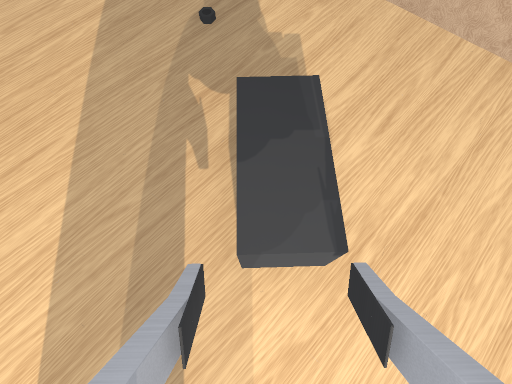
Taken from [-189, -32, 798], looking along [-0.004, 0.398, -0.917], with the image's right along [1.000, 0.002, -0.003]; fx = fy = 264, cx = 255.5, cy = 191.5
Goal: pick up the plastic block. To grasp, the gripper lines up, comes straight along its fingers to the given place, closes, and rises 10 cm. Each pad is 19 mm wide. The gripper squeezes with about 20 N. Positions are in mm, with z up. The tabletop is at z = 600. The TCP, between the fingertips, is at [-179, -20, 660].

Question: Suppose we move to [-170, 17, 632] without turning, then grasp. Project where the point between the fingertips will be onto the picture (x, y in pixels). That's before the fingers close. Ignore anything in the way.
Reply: [286, 224]

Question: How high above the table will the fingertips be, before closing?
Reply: 32 mm

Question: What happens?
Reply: It's held firmly, and lifts cleanly.

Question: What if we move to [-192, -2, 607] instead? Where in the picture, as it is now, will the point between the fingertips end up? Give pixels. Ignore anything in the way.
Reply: [252, 259]
